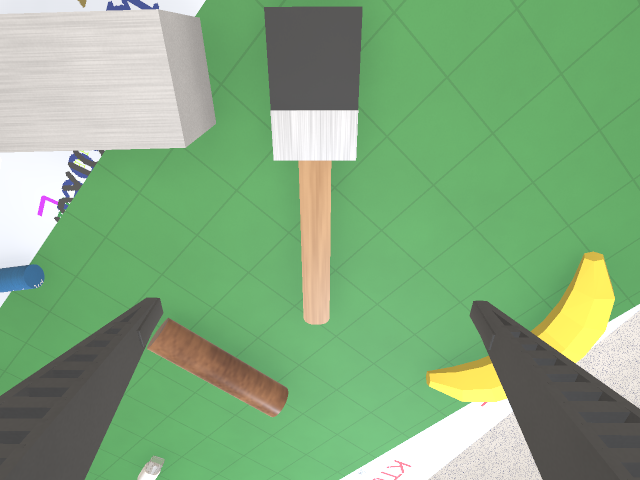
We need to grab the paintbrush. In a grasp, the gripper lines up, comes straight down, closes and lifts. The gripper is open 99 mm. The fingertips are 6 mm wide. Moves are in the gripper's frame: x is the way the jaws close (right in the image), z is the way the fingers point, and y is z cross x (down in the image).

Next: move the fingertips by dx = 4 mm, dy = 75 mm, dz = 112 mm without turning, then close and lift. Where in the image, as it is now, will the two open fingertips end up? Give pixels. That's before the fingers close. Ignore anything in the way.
(250, 288) and (394, 290)

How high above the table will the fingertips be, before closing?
4 mm

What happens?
It's held firmly, and lifts cleanly.
